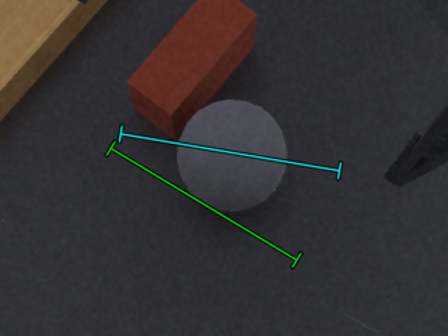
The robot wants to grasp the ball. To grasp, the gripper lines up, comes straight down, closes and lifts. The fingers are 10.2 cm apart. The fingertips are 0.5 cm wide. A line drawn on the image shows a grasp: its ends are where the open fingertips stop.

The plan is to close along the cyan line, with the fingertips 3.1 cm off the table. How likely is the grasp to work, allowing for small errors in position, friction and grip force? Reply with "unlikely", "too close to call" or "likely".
likely
